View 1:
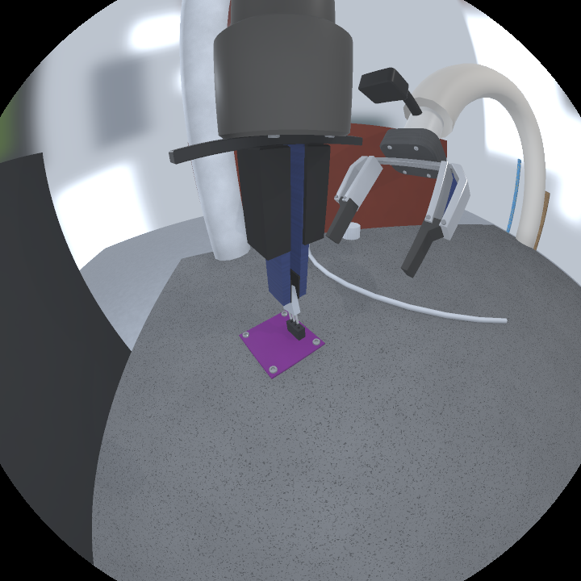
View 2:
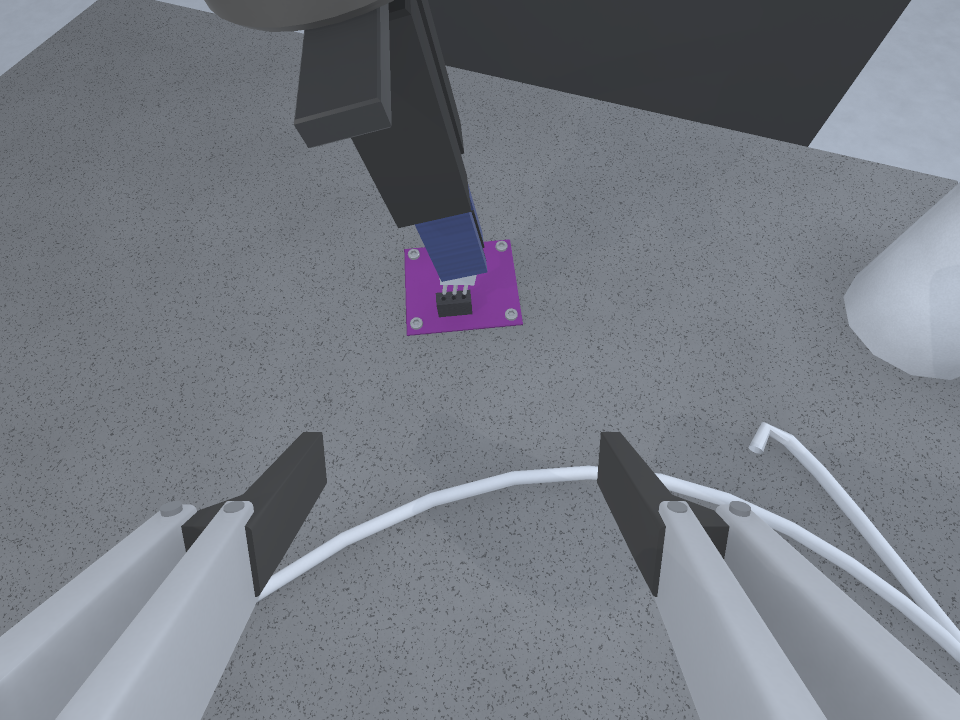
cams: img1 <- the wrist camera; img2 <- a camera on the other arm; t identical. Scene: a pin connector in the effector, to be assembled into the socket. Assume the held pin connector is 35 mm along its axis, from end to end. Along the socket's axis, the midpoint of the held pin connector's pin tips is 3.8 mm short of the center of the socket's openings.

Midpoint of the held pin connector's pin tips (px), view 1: (294, 320)
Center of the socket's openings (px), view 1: (295, 324)
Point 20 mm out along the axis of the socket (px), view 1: (293, 307)
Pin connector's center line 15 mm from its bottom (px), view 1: (290, 306)
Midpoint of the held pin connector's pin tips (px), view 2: (454, 293)
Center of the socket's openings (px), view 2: (453, 297)
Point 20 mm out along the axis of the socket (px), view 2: (450, 273)
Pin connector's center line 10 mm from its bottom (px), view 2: (456, 281)
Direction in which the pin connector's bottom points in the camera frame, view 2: [-0.14, 0.44, 0.89]
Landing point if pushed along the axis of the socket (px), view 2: (454, 297)
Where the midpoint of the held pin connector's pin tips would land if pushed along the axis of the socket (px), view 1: (294, 323)

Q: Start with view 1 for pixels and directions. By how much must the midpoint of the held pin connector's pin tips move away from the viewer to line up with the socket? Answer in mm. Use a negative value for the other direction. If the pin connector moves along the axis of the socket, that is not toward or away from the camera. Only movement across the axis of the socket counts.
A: -0.7

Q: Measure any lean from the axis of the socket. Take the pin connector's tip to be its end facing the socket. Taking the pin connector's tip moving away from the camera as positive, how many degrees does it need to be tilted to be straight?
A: 9°

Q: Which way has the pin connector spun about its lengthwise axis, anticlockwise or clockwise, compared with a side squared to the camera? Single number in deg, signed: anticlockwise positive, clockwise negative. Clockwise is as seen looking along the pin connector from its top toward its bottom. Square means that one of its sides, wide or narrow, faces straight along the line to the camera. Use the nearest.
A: 28

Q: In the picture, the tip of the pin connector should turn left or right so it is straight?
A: left

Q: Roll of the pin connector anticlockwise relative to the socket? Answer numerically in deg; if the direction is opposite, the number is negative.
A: 0
